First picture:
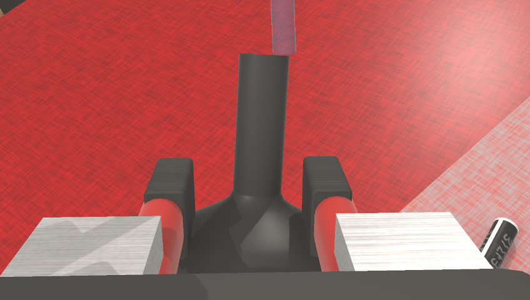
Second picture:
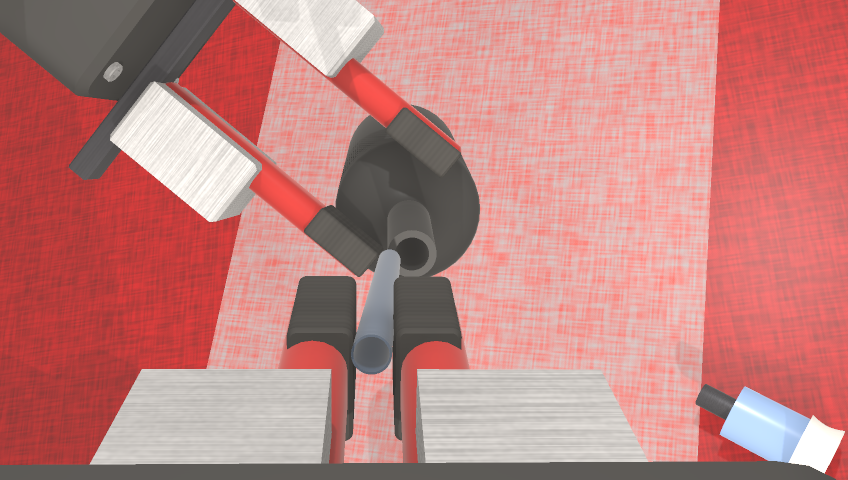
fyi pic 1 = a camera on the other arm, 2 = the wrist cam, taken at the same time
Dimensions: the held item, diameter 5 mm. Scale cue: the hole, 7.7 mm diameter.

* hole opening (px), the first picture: (264, 54)
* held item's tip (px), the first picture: (284, 53)
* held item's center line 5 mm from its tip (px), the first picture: (283, 29)
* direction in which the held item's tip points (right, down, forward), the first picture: [0.05, 0.96, 0.29]
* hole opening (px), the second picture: (412, 254)
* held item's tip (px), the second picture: (389, 260)
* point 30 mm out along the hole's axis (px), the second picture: (416, 296)
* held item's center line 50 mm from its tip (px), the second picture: (382, 295)
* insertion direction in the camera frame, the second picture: [-0.04, -0.25, 0.97]
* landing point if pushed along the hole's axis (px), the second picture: (389, 259)
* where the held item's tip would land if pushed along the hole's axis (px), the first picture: (284, 55)

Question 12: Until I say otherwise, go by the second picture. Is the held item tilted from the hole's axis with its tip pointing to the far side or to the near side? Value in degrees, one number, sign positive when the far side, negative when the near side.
9

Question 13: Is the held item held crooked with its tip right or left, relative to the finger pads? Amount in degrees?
right, 2°

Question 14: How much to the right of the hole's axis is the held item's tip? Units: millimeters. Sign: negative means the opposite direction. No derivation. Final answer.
-5.1

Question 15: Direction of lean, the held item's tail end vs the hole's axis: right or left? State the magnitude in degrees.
left, 1°

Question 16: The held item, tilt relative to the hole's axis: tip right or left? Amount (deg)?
right, 1°

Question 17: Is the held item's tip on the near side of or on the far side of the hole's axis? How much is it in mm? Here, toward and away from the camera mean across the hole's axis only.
far side, 1.0 mm

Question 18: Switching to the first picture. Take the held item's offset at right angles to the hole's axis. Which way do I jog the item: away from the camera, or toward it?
away

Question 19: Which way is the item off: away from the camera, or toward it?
toward

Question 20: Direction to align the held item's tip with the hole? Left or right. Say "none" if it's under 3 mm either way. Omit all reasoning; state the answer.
left
